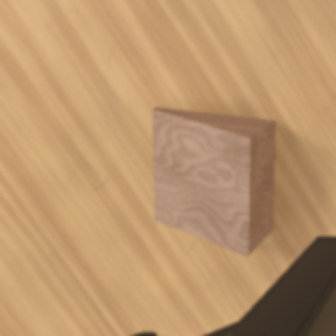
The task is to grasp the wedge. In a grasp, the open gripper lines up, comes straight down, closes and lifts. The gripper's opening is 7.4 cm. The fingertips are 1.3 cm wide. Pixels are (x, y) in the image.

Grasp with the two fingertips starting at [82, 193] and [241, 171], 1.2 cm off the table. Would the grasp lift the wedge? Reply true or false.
false
